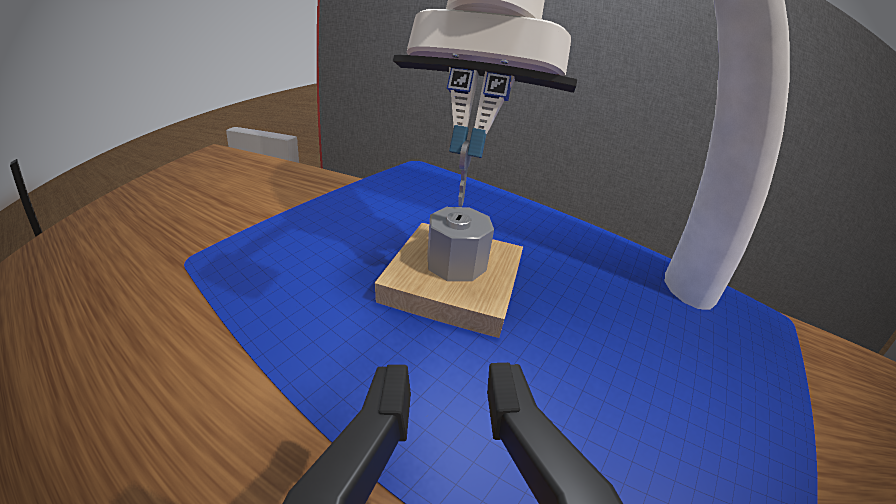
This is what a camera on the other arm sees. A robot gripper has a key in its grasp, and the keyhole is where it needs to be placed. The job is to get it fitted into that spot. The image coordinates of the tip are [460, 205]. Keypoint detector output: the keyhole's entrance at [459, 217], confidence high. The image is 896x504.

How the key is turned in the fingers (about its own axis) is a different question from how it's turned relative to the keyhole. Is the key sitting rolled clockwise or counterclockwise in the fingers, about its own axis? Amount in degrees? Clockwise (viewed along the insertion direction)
Hard to tell from this view: somewhere between 21.0° clockwise and 21.0° counterclockwise. A closer look or another angle would help.
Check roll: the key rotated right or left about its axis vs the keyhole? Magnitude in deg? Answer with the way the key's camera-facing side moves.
Hard to tell from this view: probably between 28.0° left and 13.0° right. I'd look again from closer, or from another side.
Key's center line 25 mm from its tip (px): [463, 175]
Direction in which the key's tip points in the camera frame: [-0.08, 0.82, 0.57]
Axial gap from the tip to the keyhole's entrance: 10.3 mm
